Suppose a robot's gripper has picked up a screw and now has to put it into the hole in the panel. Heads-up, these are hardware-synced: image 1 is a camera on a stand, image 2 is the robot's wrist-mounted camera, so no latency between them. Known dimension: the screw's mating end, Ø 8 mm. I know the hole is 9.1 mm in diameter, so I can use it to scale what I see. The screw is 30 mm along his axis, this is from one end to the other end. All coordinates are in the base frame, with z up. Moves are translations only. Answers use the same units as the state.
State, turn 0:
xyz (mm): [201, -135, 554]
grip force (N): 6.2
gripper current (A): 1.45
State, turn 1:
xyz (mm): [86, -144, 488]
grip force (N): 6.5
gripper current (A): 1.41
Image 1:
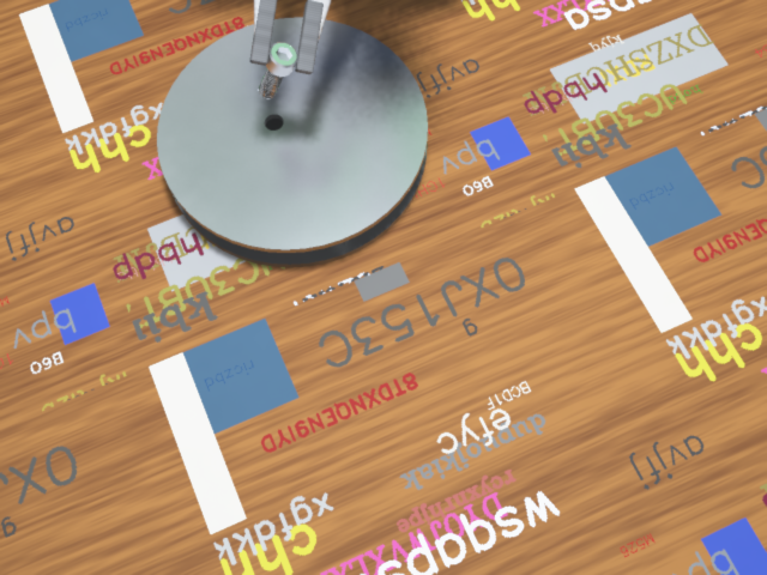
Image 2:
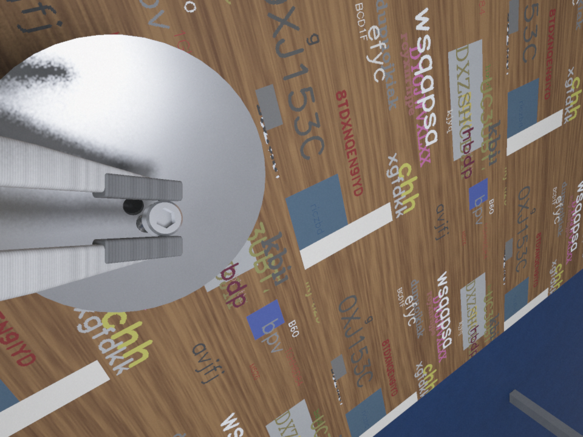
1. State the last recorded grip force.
6.5 N
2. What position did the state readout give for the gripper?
[86, -144, 488]
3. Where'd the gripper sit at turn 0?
[201, -135, 554]
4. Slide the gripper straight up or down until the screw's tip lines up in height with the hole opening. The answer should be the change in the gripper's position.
[0, 0, -26]
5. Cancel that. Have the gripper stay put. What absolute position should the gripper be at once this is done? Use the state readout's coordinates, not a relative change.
[86, -144, 488]
